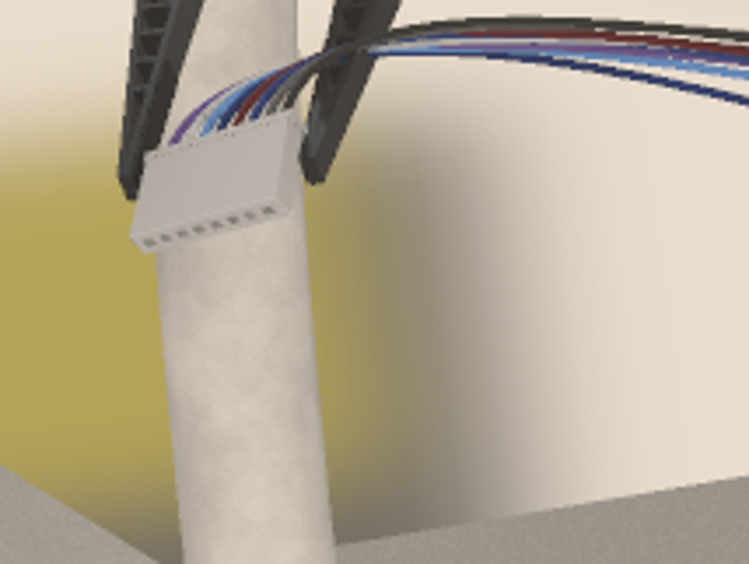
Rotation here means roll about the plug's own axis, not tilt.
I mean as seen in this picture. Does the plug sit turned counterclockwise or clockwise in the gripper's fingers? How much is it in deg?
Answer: 14° counterclockwise
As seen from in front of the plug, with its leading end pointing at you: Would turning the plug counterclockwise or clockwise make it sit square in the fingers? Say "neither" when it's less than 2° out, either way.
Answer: clockwise
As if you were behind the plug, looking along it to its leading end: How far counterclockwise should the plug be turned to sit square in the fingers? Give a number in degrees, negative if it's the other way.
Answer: 14
